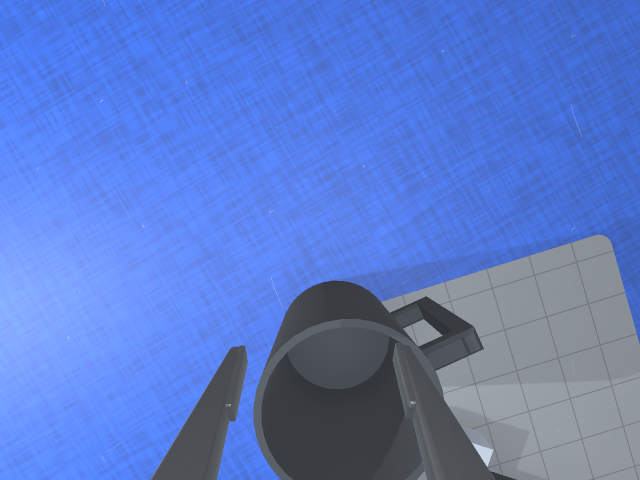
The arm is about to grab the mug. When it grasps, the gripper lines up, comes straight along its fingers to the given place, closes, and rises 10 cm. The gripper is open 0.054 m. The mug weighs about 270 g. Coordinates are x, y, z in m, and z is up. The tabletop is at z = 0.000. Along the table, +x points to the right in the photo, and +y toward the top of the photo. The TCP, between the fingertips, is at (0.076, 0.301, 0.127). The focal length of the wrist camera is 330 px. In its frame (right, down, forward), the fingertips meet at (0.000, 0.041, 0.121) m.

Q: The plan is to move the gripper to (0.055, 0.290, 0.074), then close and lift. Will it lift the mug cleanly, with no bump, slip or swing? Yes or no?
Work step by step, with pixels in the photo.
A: Open fingertips: (229, 335) and (331, 334)
Their height above the table: 0.074 m
Way in: clear.
The fingers overlap it by 0.036 m from their tips.
Width at the pads: 0.015 m
Once gripped, the pads press on it about 10° from head-on.
Weight: about 270 g
Center of mass: (349, 355)
The pads can hold that.
Answer: Yes

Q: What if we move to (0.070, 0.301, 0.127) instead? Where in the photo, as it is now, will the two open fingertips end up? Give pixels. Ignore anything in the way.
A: (230, 353) and (377, 351)

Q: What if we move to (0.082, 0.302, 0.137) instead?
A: (258, 362) and (418, 360)

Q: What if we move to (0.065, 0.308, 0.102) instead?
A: (232, 316) and (355, 314)

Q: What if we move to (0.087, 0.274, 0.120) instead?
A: (279, 415) and (417, 413)

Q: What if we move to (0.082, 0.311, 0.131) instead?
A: (261, 330) and (414, 328)

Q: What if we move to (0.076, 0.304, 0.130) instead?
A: (244, 349) and (395, 347)

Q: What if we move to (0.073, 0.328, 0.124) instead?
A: (240, 279) and (384, 277)
